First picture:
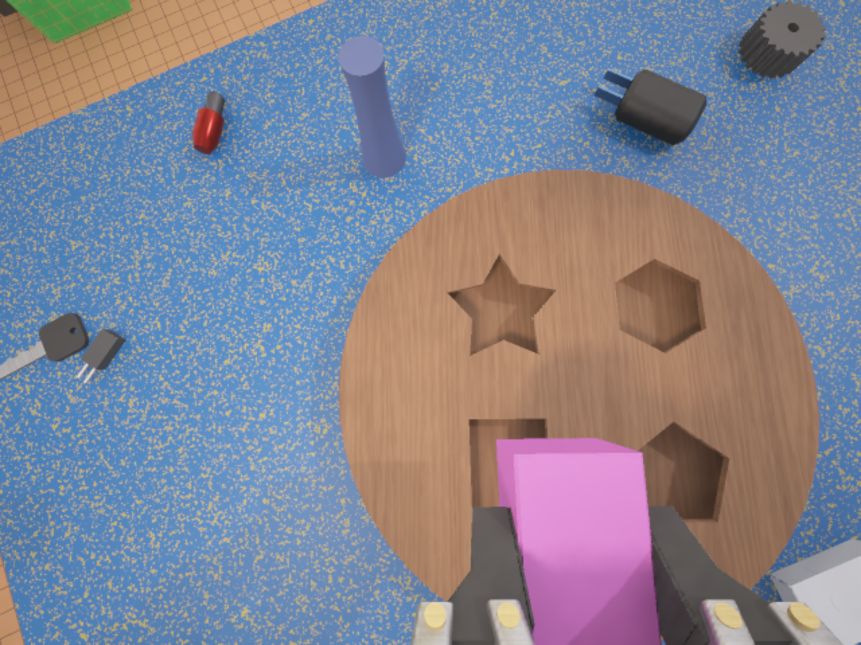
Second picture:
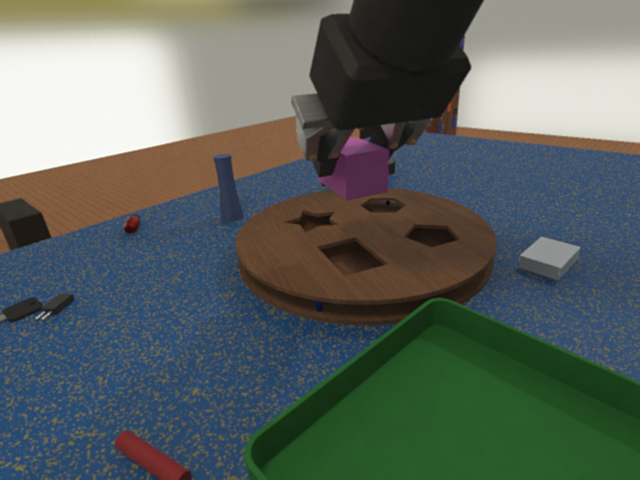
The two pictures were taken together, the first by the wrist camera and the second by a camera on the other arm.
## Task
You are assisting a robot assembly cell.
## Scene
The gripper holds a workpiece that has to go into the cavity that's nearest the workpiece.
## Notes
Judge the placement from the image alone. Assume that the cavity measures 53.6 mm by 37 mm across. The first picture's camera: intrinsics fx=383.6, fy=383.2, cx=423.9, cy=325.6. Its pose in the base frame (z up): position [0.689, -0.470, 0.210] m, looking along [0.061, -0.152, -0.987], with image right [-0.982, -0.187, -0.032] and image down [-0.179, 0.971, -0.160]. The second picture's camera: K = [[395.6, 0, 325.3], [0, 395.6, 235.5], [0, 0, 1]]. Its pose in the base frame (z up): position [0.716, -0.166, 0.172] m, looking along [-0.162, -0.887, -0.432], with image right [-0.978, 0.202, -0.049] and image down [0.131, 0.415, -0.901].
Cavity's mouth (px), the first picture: [510, 477]
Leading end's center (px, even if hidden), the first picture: [550, 517]
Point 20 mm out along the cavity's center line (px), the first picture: [519, 488]
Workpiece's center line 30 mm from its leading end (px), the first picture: [586, 557]
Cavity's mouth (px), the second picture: [350, 254]
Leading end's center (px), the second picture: [351, 186]
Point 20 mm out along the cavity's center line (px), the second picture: [350, 232]
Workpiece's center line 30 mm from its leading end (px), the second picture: [350, 146]
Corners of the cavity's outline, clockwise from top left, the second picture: [316, 246], [355, 237], [388, 264], [344, 276]
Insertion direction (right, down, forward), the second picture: [0.05, 0.90, 0.43]
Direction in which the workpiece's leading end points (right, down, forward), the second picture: [0.05, 0.90, 0.43]
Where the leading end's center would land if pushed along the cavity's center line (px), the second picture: [352, 254]
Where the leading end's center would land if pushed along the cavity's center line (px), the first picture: [515, 477]

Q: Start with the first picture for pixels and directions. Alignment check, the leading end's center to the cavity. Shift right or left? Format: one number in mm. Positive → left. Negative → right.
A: 2

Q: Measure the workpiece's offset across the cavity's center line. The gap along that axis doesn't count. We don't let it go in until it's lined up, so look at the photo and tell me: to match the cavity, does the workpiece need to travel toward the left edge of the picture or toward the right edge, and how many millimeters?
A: Toward the left edge, 2 mm

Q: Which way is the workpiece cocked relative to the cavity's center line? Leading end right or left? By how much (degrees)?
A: 0.0 degrees

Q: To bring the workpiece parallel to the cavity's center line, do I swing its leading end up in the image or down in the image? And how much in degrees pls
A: 0.0 degrees

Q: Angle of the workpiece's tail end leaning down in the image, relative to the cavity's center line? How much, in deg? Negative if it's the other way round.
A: 0.0

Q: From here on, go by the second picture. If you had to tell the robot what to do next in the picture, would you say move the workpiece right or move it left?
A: I'd say move it left.

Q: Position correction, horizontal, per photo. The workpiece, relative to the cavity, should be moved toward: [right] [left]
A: Left
